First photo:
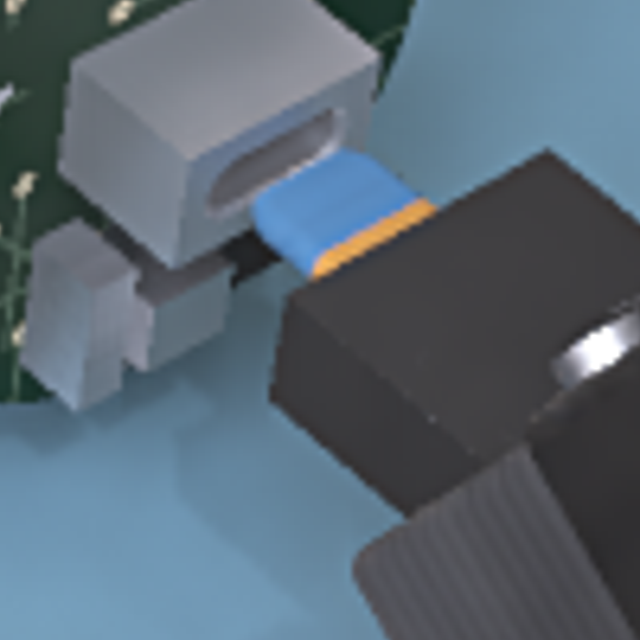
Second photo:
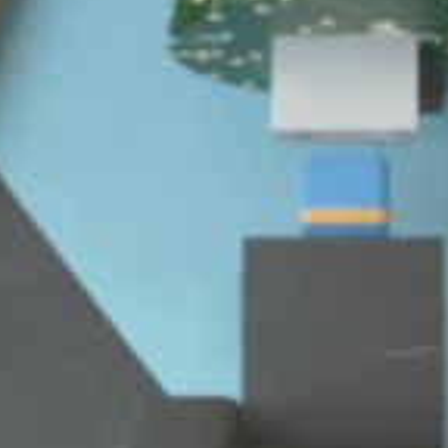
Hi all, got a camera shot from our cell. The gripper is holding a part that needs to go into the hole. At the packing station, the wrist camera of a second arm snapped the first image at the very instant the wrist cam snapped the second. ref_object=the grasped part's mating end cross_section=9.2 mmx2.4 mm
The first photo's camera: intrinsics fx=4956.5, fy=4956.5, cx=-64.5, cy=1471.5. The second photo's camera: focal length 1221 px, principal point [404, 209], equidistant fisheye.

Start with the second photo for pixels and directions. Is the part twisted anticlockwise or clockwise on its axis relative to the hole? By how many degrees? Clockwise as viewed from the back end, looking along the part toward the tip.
0 deg

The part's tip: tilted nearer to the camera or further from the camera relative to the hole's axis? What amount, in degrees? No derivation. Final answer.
0 deg

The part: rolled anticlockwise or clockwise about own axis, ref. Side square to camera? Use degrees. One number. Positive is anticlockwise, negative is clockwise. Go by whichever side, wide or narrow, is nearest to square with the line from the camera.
3
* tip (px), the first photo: [300, 182]
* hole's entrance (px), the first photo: [277, 163]
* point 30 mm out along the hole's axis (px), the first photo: [637, 464]
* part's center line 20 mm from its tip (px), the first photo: [538, 381]
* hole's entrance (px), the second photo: [345, 137]
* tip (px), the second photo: [345, 155]
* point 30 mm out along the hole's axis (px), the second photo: [344, 419]
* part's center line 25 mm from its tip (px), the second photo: [344, 390]
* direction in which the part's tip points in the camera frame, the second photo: [0.00, -0.99, 0.14]
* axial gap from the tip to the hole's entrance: 2.0 mm
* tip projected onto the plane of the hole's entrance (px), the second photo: [345, 137]
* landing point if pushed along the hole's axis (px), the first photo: [277, 163]

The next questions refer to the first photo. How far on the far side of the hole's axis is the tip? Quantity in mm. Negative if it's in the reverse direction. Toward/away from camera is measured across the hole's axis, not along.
0.0
